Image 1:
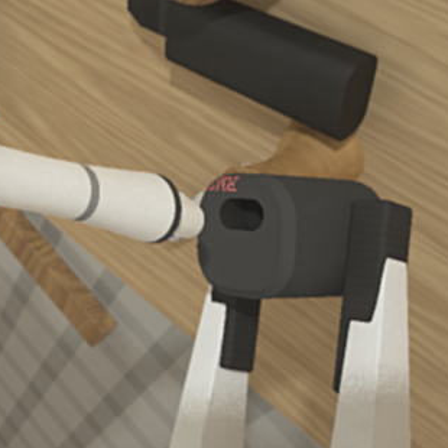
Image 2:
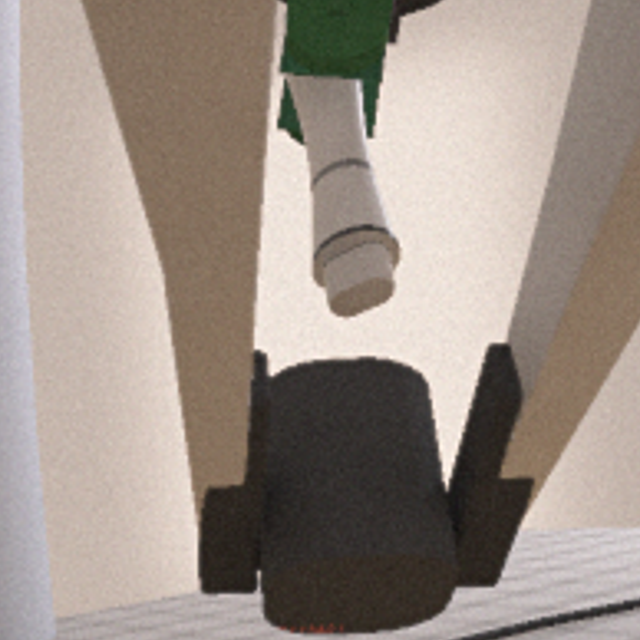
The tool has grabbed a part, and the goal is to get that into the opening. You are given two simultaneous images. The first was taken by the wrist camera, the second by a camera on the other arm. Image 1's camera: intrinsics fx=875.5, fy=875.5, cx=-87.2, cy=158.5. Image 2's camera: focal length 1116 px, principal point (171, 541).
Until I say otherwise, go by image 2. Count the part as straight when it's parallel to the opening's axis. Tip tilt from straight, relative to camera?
7° toward the camera.
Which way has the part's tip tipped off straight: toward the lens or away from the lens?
Toward the lens, by 7°.
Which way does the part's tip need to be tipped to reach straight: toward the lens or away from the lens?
Away from the lens, by 7°.
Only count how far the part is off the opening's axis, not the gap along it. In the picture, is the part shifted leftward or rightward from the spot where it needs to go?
It's shifted rightward.
